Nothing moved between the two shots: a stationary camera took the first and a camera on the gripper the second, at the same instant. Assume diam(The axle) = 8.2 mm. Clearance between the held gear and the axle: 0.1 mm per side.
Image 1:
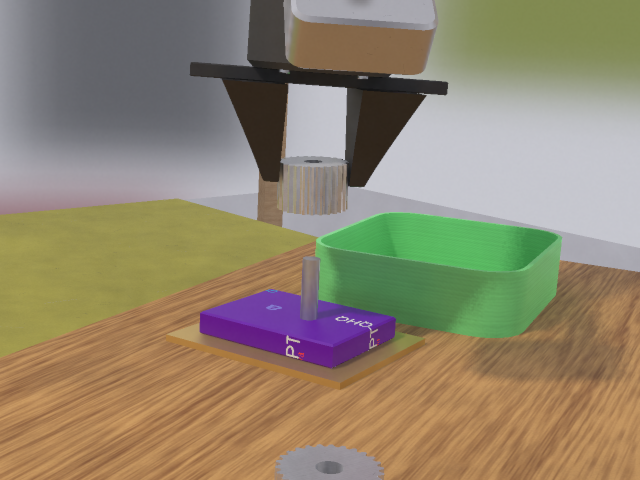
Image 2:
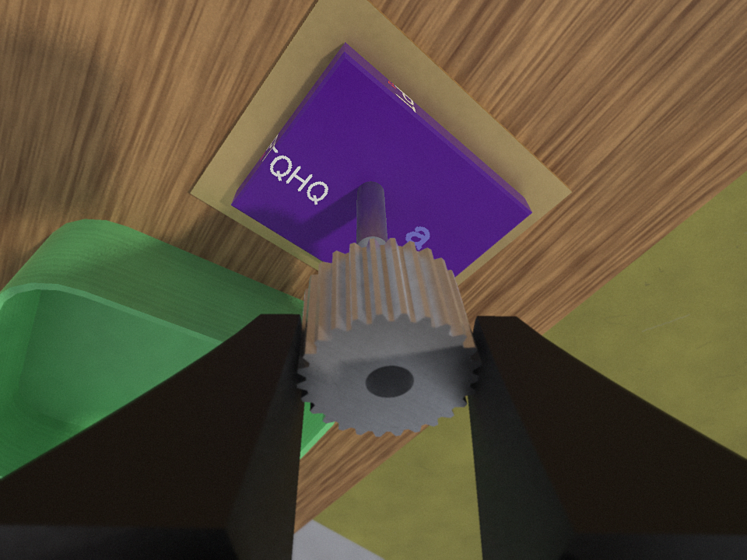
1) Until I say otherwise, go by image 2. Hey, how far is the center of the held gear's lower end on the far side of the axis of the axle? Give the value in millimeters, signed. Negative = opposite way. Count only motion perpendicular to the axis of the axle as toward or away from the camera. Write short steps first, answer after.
Image 2: leading end at [381, 302], axle at [372, 249]
Image 1: leading end at [312, 207], axle at [311, 258]
Let g be the gap along the axis, d the offset away from image 2's camera, and s the offset to the right in image 2
s ≈ 1.6 mm
In image 2 it looks 11.0 mm out along the axis: 0.59 g + 0.81 d - 0.01 s = 11.0
In image 1 it looks 23.0 mm out along the axis: 0.97 g + 0.23 d - 0.04 s = 23.0
Solving: g = 24.8 mm, d = -4.5 mm
Answer: -4.5

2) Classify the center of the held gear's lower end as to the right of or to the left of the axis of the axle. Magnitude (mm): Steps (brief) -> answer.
Leading end at [381, 302], axle at [372, 249]
Gap along the axis ≈ 24.8 mm
Pushed straight on, it lands at [378, 235]
Its miss has a component of 6.4 px to the right
Scale that way ≈ 3.97 px/mm
Offset = 6.4 / 3.97 = 1.6 mm
Answer: right, 1.6 mm

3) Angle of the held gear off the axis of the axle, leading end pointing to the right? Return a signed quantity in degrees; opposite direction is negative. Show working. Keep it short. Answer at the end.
Leading end at [381, 302]
20 mm back along its center line: [389, 376]
If it were straight, that would be at [385, 378]
The difference has a component of 4.1 px to the right
At about 5.66 px/mm, that's 4.1 / 5.66 = 0.7 mm
Its rear end leans asin(0.7 / 20) = 2° that way, so its leading end points to the left
Answer: -2

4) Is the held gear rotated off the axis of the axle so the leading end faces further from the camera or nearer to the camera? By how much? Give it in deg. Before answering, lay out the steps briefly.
Leading end at [381, 302]
20 mm back along its center line: [389, 376]
If it were straight, that would be at [385, 378]
The difference has a component of 1.8 px nearer to the camera
At about 3.64 px/mm, that's 1.8 / 3.64 = 0.5 mm
Its rear end leans asin(0.5 / 20) = 1° that way, so its leading end points further from the camera
Answer: further, 1°
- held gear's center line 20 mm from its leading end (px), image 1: [313, 164]
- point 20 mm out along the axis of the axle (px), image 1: [313, 216]
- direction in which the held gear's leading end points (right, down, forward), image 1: [-0.02, 0.97, 0.24]
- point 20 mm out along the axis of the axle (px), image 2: [374, 302]
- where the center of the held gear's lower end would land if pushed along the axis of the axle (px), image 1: [309, 260]
